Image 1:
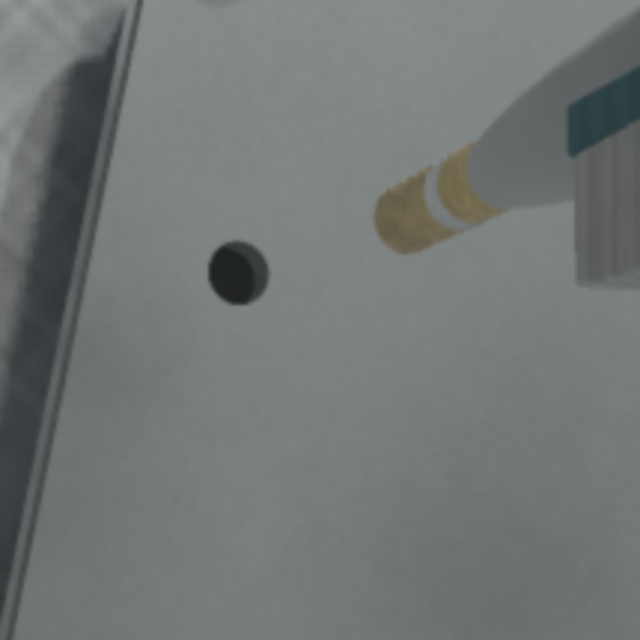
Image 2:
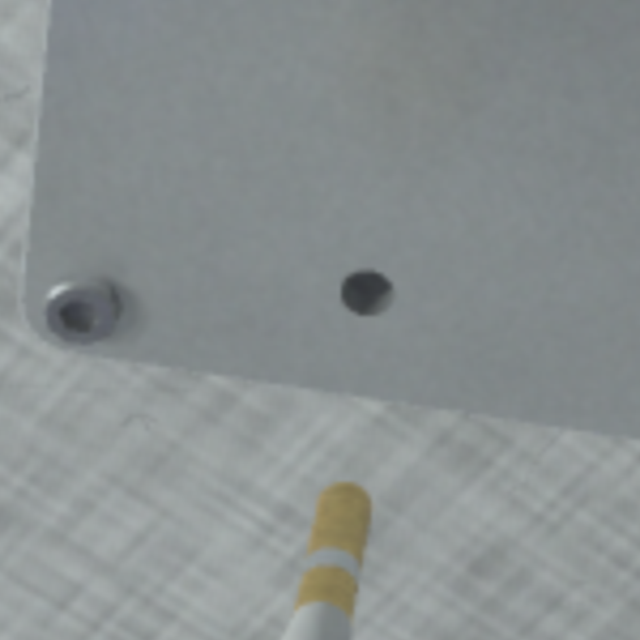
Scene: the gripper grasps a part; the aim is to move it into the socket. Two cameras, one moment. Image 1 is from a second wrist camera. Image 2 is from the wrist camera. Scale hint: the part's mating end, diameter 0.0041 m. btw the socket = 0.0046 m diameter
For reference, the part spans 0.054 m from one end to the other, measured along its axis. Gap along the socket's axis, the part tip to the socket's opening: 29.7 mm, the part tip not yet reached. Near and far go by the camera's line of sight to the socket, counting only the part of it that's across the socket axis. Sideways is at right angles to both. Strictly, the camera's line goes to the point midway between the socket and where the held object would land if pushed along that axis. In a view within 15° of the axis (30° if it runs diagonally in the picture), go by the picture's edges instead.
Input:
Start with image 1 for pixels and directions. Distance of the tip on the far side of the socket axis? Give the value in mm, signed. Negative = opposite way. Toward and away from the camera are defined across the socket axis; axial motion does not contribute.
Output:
0

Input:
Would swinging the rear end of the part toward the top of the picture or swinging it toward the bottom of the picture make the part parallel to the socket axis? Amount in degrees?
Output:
1 degree down
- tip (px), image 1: (405, 220)
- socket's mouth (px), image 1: (238, 273)
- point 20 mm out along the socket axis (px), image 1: (336, 226)
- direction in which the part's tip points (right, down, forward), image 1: [-0.32, 0.00, 0.95]
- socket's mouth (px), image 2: (367, 293)
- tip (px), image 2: (345, 503)
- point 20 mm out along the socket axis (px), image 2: (343, 433)
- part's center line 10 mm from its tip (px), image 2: (328, 591)
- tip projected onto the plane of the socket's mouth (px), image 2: (381, 285)
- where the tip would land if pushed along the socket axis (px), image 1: (248, 290)

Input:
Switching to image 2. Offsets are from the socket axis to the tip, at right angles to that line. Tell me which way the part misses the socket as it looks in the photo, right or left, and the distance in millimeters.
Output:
Right, 1 millimeter

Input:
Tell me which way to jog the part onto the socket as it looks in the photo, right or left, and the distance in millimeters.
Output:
Left, 1 millimeter
